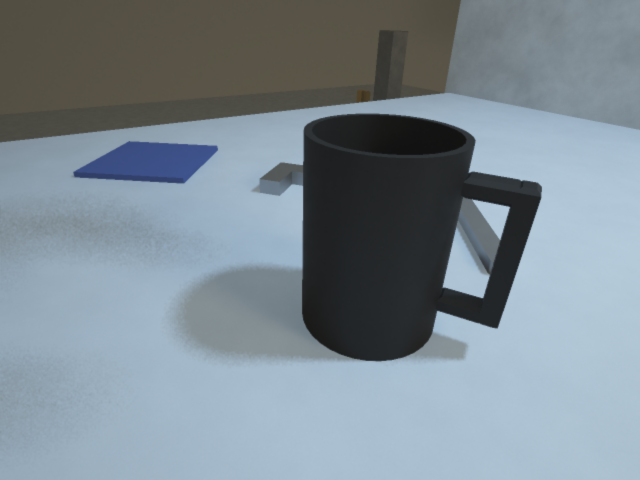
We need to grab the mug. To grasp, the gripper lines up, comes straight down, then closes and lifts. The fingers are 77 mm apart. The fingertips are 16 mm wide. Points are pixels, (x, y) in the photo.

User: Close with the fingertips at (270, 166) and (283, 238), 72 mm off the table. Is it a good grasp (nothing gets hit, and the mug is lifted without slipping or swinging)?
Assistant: No.
